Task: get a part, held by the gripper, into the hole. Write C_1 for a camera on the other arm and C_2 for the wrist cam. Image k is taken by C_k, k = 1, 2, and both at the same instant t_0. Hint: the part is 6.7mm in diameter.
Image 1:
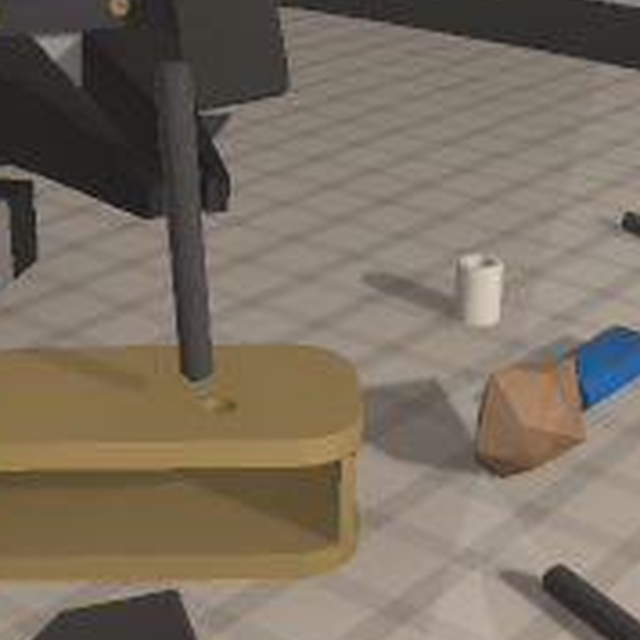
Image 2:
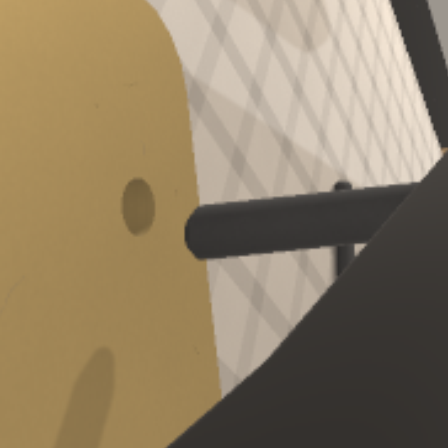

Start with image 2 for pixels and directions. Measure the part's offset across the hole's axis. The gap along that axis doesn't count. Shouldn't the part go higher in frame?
Yes
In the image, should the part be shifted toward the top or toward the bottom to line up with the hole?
Toward the top
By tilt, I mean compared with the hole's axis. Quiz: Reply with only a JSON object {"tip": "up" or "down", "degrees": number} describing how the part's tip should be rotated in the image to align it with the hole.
{"tip": "down", "degrees": 3}
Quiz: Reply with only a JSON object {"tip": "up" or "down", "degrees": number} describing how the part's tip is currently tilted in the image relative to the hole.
{"tip": "up", "degrees": 3}
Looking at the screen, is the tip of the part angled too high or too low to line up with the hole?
Too high
